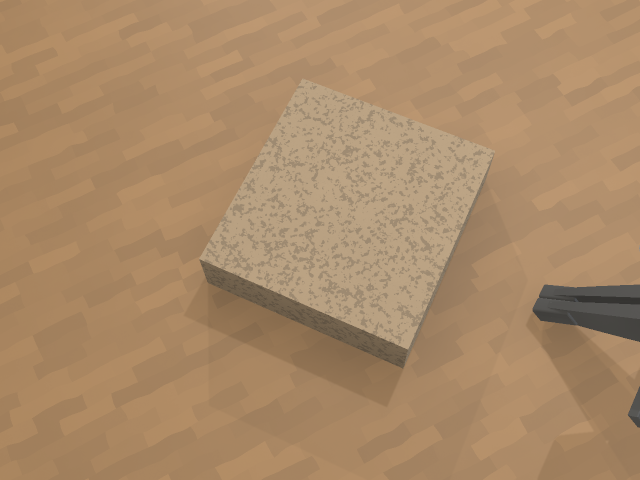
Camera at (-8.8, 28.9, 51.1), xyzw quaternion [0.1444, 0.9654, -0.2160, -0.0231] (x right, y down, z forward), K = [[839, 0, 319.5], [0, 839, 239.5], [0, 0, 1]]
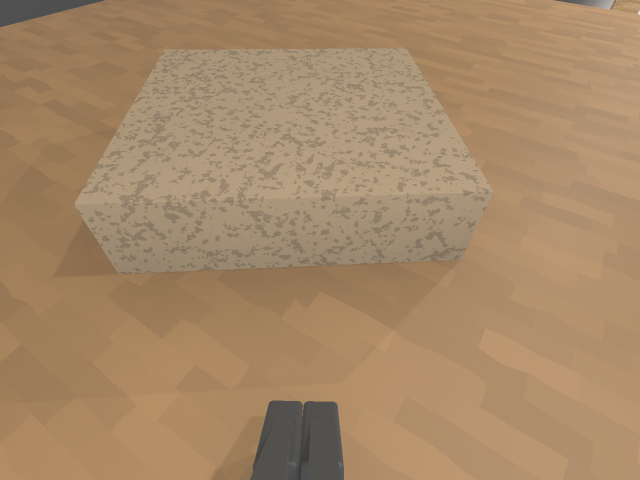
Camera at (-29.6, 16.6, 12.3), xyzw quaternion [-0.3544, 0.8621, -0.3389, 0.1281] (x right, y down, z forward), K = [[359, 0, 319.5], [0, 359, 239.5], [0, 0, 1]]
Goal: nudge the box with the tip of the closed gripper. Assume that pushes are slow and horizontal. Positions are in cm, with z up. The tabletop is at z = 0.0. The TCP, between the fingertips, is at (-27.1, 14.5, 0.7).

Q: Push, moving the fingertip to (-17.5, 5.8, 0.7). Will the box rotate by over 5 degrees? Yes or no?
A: No
